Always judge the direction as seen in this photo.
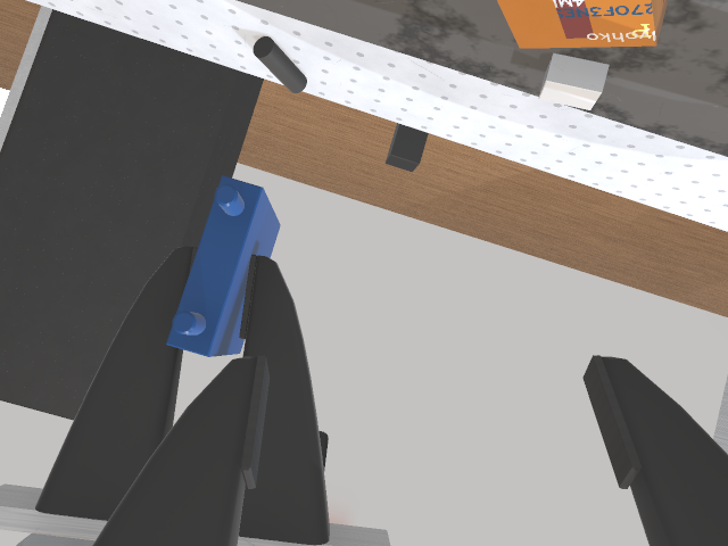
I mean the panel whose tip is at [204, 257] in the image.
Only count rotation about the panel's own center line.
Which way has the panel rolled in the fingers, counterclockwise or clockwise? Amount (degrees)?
9° clockwise
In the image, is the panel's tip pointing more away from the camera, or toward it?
Toward
